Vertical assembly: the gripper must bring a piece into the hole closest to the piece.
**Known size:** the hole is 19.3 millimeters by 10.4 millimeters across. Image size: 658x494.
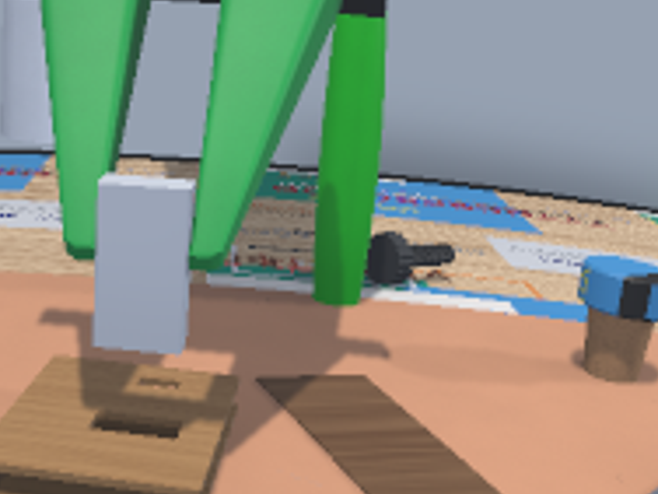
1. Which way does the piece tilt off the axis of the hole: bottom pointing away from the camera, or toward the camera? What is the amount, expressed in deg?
away, 2°
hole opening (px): (136, 424)
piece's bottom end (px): (139, 342)
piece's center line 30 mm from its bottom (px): (146, 203)
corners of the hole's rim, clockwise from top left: (98, 410), (184, 421), (176, 439), (87, 428)
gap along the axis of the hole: 18.5 mm
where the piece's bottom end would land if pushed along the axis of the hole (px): (135, 424)
